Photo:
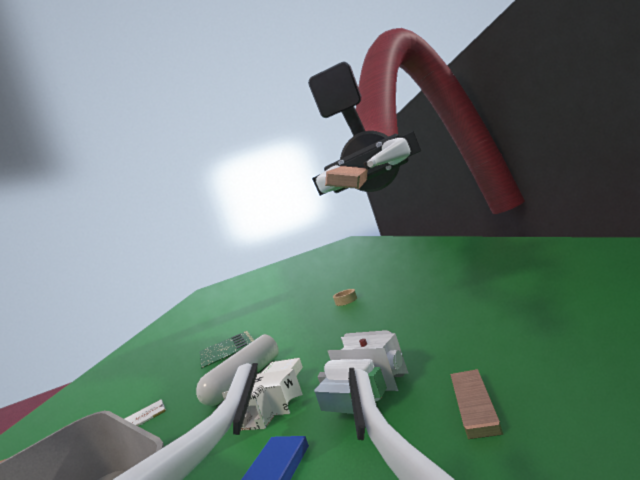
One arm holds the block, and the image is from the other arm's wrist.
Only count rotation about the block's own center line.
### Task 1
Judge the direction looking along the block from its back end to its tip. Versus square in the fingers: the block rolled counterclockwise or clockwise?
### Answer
counterclockwise
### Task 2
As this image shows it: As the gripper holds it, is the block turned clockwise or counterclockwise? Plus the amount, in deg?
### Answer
29 degrees clockwise
